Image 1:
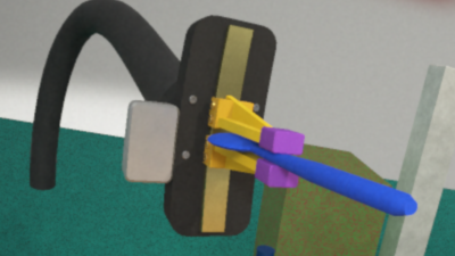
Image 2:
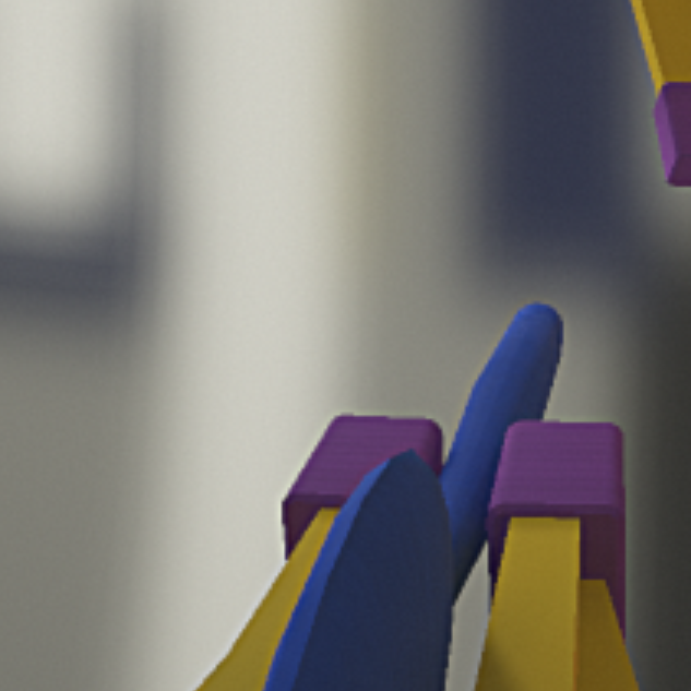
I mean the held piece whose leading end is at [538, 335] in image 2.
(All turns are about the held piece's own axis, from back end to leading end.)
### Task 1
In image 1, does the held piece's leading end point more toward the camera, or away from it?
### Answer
toward

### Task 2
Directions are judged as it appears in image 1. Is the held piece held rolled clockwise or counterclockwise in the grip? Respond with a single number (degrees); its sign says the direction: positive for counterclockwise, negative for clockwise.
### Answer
5.7

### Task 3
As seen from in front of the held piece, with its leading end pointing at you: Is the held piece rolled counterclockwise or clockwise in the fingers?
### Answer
counterclockwise
